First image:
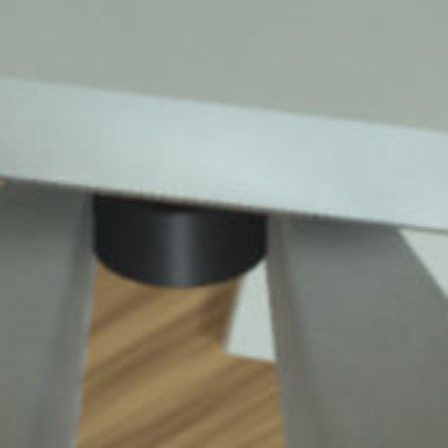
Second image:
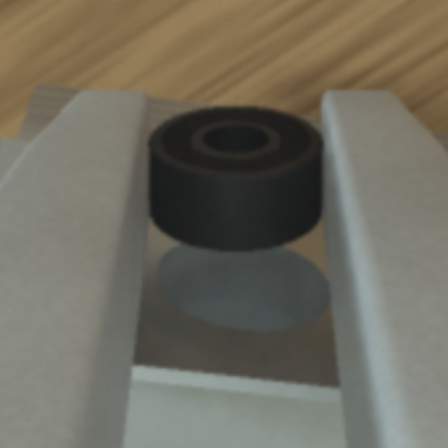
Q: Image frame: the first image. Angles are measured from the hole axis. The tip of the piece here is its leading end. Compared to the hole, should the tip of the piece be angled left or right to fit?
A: Right.

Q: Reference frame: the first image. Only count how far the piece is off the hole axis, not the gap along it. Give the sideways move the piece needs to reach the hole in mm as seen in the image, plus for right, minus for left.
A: -1.6 mm

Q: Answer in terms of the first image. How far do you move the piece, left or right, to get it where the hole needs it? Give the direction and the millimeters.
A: 1.6 mm left

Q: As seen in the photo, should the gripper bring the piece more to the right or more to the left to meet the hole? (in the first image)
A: It should bring it more to the left.

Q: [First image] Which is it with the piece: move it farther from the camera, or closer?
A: Move it closer to the camera, 3.6 mm.
